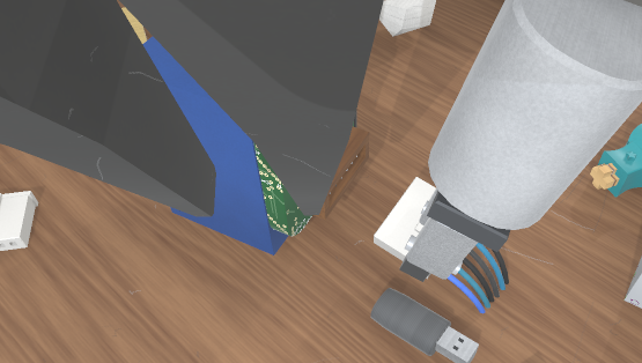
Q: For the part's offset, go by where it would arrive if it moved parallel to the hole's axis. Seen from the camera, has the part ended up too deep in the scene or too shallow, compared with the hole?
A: Too deep
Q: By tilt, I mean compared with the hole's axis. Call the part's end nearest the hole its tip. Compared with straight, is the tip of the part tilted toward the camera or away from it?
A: The tip is tilted 2.5° toward the camera.
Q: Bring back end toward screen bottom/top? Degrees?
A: Toward screen top, 10.6°
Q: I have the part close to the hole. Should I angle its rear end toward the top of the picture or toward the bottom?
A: Top
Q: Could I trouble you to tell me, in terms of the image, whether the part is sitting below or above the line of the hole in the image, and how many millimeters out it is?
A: Below, 6 mm
